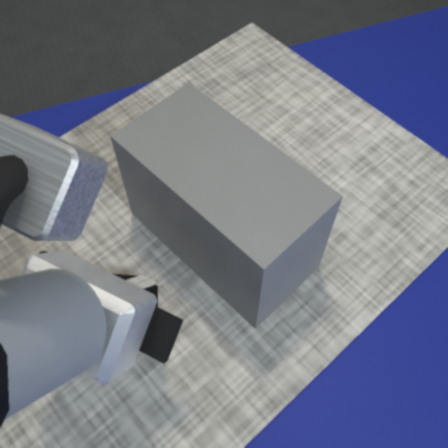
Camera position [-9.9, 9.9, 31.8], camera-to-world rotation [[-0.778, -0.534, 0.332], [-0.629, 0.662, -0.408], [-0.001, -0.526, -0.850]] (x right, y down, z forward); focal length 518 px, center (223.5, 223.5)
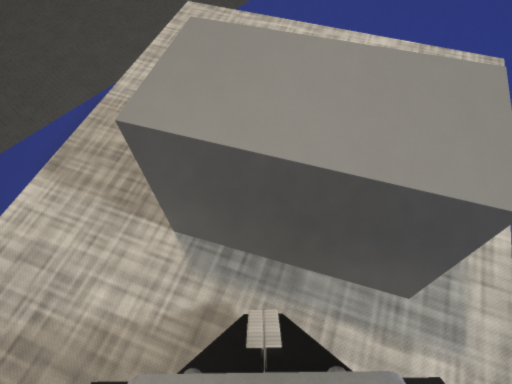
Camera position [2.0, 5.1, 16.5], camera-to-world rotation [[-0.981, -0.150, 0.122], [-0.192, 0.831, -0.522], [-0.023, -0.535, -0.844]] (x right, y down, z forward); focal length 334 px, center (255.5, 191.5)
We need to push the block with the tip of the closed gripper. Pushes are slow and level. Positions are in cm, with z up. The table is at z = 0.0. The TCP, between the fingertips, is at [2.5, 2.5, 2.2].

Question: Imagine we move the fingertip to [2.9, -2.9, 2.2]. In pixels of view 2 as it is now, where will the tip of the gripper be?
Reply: [274, 209]

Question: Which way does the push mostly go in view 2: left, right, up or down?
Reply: up

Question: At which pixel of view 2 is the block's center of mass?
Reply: [306, 165]

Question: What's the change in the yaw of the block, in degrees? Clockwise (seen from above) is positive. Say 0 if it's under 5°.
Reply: 11
